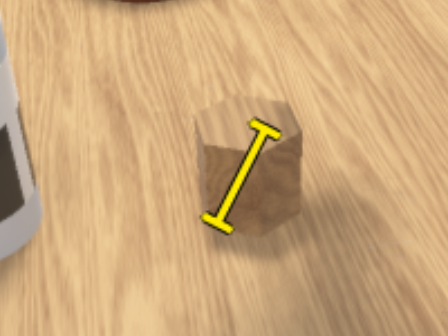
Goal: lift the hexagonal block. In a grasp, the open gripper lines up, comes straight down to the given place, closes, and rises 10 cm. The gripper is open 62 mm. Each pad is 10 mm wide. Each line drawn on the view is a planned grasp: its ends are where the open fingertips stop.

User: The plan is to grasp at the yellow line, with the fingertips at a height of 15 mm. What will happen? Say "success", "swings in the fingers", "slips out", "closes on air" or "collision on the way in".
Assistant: success
